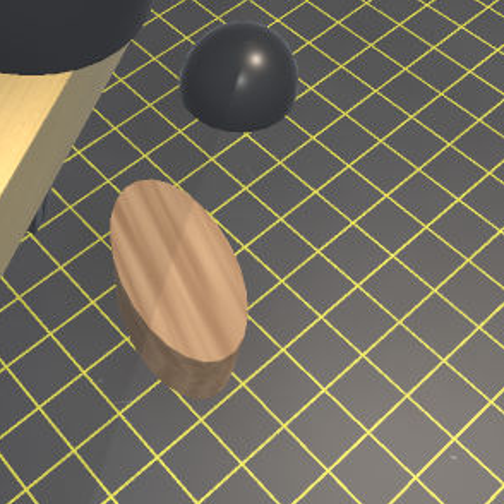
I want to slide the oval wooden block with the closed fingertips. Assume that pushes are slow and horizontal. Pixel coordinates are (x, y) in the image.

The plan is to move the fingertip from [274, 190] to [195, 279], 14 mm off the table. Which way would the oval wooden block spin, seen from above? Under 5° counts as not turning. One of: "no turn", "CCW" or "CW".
no turn
